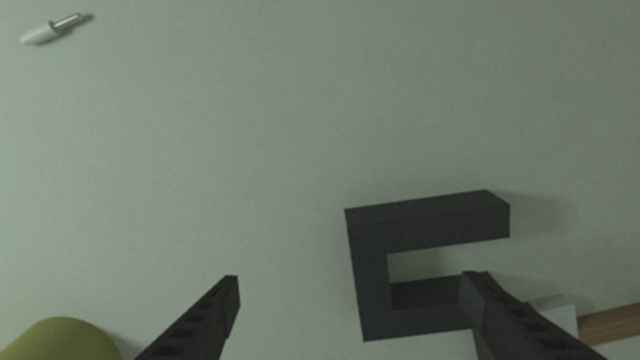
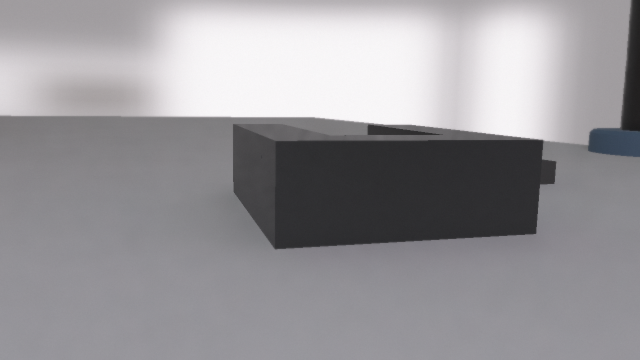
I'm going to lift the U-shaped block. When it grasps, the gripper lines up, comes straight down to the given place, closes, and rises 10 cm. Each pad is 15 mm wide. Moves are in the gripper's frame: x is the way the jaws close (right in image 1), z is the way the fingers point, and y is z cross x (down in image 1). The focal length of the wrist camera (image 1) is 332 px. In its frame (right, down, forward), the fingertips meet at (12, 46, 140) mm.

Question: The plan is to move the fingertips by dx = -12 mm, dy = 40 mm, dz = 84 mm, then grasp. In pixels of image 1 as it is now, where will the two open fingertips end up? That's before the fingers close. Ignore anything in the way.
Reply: (255, 269) and (388, 266)

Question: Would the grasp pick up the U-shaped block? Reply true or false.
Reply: true

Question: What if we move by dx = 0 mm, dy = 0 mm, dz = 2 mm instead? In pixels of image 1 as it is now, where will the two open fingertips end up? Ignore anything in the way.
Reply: (240, 287) and (458, 283)

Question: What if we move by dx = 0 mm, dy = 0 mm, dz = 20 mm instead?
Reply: (249, 265) and (443, 262)
